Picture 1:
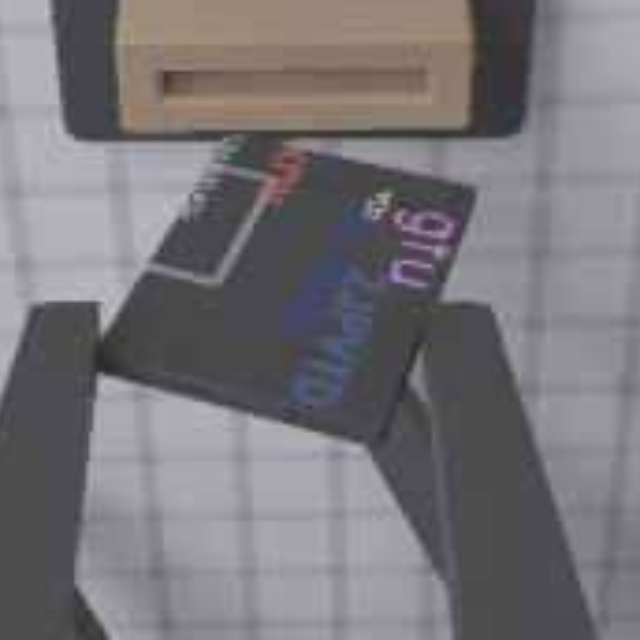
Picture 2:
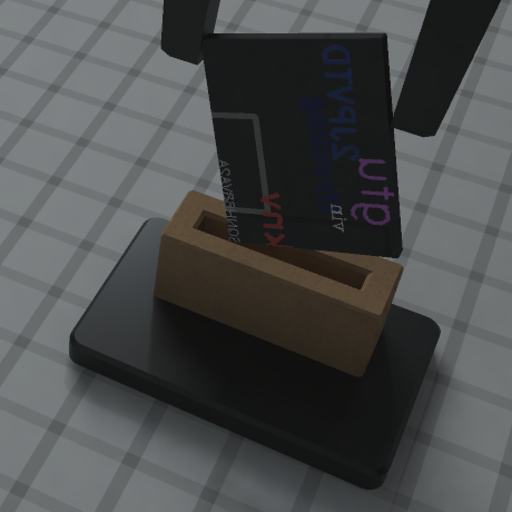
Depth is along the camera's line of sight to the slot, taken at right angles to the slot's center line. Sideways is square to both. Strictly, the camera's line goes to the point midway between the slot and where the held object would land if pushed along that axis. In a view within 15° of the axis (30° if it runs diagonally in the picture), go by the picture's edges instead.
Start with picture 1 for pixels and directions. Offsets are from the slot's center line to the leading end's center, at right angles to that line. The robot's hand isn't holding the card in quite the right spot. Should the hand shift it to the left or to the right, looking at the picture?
It should shift it to the left.

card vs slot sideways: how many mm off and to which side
4.9 mm, right

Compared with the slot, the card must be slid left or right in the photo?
Left

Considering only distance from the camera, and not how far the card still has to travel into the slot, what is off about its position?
It is too far from the camera

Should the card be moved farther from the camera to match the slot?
No

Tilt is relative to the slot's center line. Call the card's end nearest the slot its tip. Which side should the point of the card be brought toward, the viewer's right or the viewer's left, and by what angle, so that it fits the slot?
The viewer's left, 19°

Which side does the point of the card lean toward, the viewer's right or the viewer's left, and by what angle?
The viewer's right, 19°

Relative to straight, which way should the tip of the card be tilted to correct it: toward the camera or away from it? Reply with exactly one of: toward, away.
toward

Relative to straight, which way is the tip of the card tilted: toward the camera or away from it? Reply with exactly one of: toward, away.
away
